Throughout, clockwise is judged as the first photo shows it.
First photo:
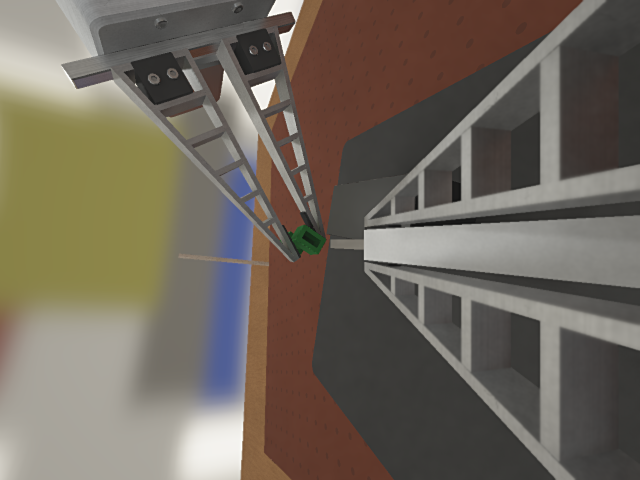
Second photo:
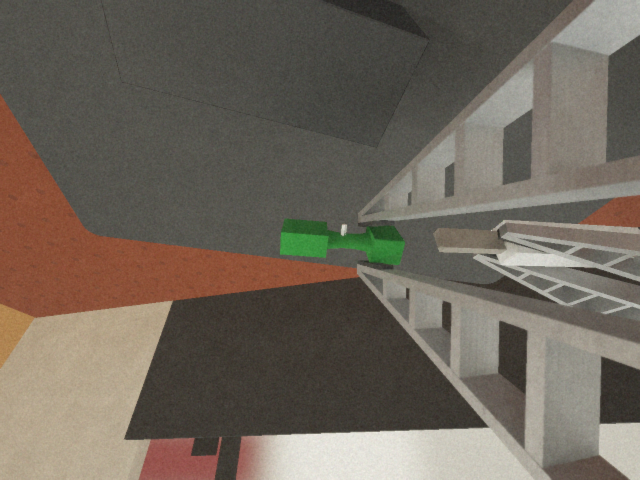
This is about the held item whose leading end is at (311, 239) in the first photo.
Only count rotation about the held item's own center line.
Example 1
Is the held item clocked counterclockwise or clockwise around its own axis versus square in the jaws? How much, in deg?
Counterclockwise, 25°
